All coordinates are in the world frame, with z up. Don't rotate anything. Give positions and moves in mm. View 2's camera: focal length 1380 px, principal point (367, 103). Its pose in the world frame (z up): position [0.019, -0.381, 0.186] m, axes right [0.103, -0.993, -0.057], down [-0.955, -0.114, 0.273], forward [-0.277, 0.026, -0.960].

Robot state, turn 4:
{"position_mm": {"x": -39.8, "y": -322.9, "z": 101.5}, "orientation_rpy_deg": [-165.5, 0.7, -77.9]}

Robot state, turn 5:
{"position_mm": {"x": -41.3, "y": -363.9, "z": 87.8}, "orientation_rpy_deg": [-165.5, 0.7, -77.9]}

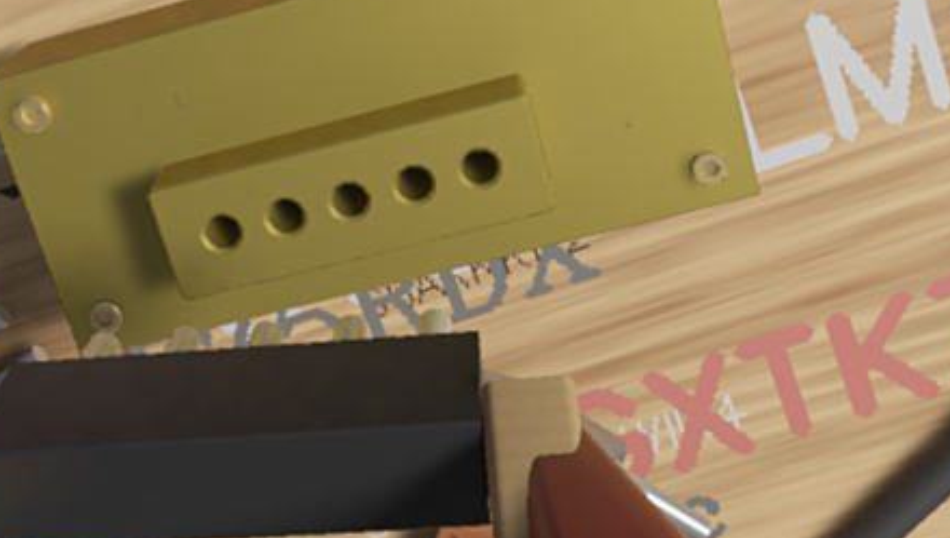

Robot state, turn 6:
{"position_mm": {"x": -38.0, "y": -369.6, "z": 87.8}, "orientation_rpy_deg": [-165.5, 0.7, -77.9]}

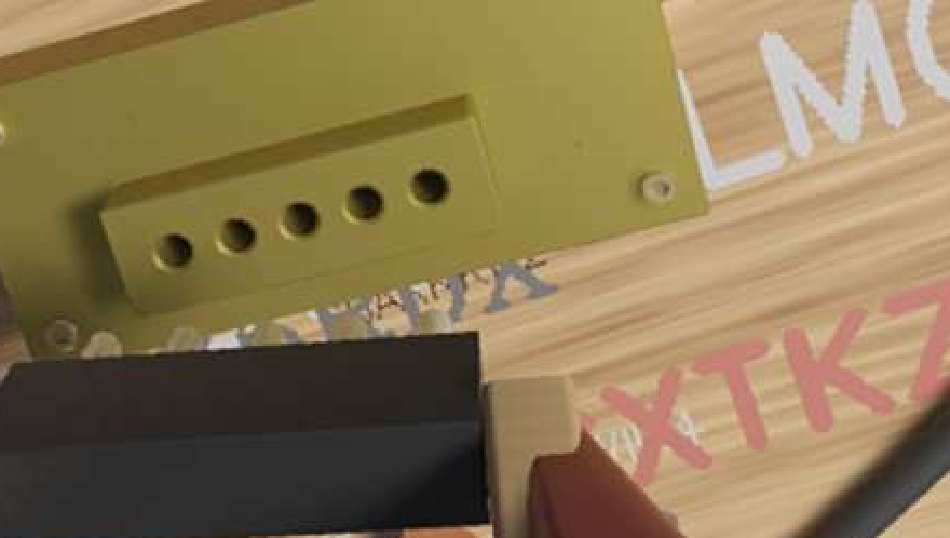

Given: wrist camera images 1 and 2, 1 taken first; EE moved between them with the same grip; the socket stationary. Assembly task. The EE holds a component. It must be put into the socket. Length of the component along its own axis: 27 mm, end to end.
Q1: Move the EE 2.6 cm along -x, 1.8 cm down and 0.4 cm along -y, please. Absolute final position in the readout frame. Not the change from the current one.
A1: {"x": -64.0, "y": -373.6, "z": 69.8}

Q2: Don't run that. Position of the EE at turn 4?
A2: {"x": -39.8, "y": -322.9, "z": 101.5}

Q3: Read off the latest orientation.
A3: [-165.5, 0.7, -77.9]
